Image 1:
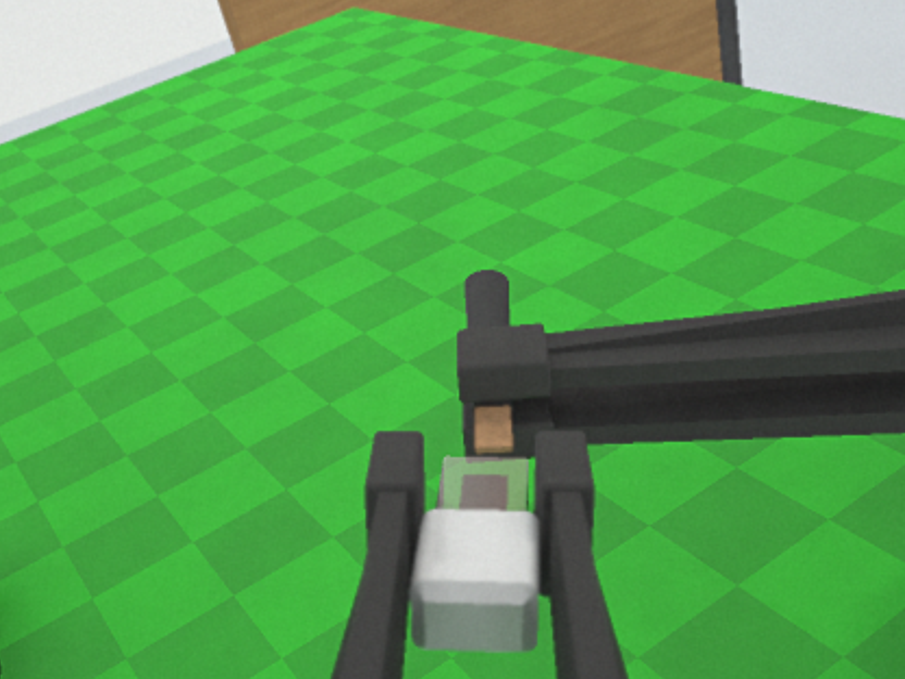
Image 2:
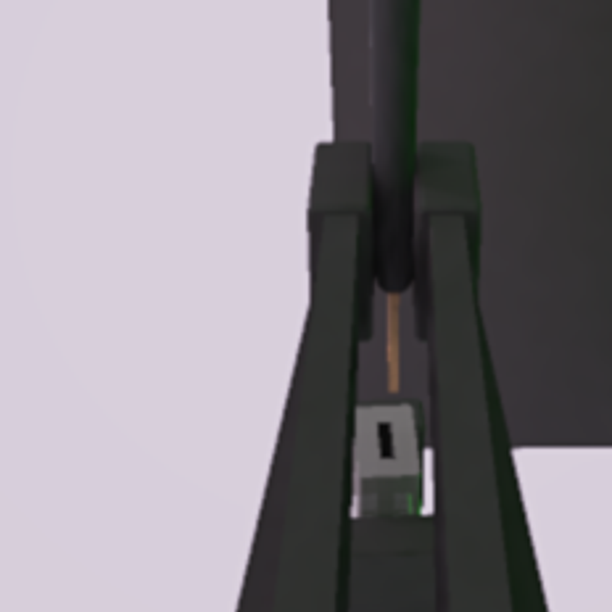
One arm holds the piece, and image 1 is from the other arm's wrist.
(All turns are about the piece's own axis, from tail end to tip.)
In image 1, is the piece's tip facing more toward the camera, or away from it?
Toward
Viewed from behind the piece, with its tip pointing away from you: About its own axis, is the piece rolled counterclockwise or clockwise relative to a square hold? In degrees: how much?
Counterclockwise, 2°
